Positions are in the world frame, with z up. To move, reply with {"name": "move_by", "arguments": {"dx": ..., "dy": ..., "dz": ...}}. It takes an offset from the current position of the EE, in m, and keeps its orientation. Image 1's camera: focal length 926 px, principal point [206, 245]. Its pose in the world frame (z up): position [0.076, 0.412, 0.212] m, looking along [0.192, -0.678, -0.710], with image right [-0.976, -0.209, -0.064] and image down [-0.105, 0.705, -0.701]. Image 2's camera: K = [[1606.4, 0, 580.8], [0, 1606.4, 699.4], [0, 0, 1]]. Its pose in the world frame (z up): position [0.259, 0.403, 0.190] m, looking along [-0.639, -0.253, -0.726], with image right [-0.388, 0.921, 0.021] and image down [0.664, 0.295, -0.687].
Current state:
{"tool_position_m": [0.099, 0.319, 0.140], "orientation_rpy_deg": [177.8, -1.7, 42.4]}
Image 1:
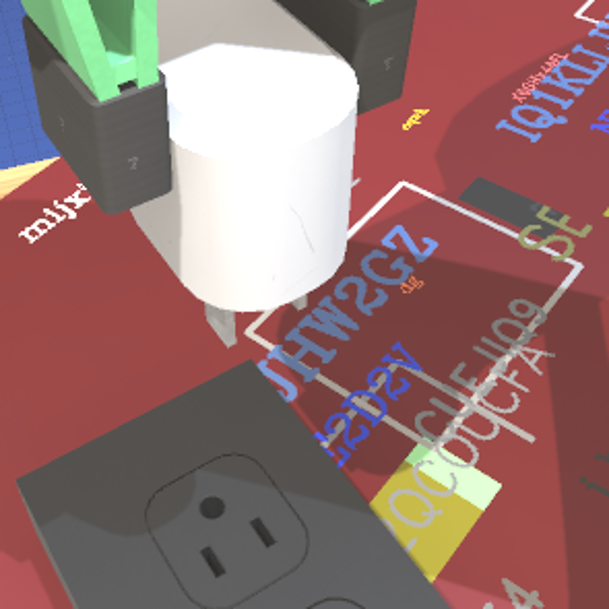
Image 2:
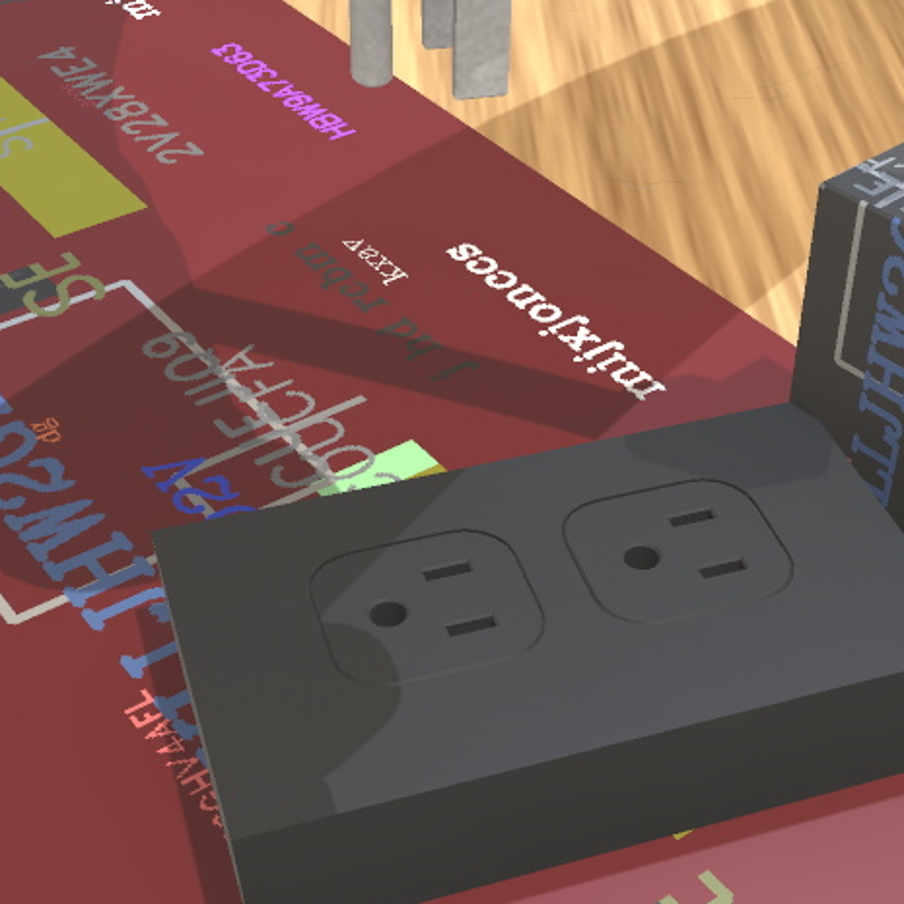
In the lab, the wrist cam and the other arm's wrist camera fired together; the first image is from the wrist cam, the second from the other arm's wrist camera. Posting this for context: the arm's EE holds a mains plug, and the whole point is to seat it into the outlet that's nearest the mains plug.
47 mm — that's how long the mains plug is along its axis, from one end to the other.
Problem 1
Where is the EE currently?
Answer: [0.099, 0.319, 0.140]
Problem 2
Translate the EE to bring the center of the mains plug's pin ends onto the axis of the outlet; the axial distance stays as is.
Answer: {"name": "move_by", "arguments": {"dx": 0.006, "dy": -0.001, "dz": 0.000}}
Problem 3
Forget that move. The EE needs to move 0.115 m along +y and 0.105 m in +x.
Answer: {"name": "move_by", "arguments": {"dx": 0.105, "dy": 0.115, "dz": 0.000}}
